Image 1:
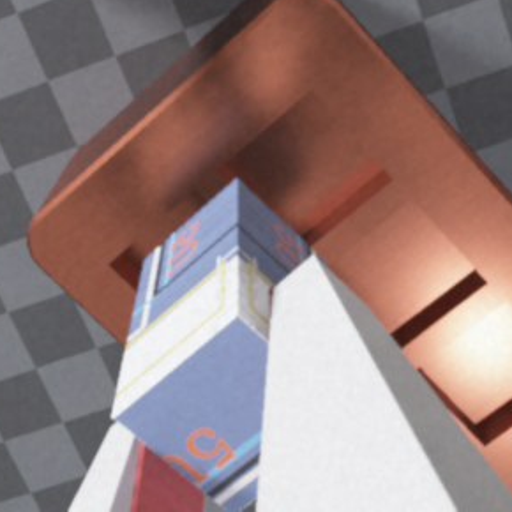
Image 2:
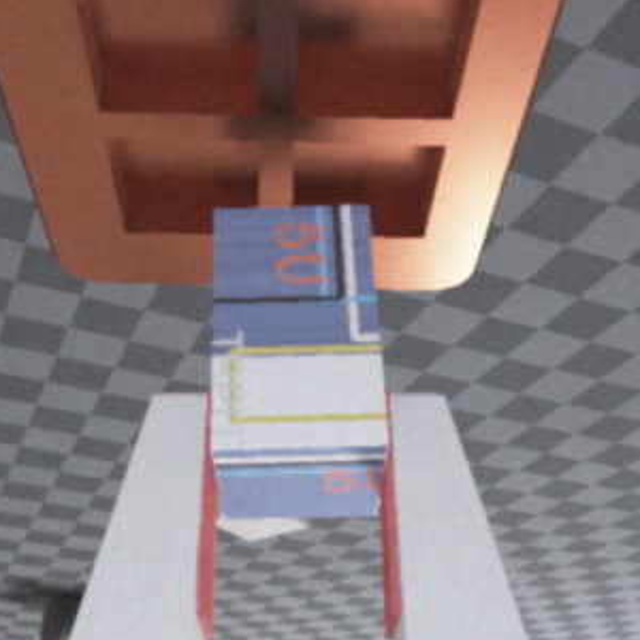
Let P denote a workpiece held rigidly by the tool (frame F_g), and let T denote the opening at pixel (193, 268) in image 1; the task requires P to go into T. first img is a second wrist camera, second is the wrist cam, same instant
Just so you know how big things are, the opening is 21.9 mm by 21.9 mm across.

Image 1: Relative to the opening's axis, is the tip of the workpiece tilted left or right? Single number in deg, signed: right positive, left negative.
-1

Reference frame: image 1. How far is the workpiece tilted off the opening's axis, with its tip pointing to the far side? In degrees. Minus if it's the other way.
-4

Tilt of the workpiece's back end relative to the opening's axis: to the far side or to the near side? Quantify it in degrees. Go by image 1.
4° to the far side

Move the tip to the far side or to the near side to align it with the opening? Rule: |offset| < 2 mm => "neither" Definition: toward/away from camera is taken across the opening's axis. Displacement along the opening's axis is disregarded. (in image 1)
far side
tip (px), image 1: [235, 260]
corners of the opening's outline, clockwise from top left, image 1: [107, 264], [195, 188], [278, 272], [190, 344]
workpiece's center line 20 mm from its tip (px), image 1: [235, 333]
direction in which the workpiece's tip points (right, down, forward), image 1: [0.01, -0.31, 0.95]
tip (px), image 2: [292, 255]
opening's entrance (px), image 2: [363, 193]
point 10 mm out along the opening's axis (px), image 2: [365, 247]
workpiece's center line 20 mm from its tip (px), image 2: [296, 370]
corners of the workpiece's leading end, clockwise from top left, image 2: [214, 208], [368, 204], [360, 297], [224, 300]
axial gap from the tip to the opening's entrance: 11.5 mm
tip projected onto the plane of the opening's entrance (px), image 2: [292, 193]
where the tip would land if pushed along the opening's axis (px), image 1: [236, 230]
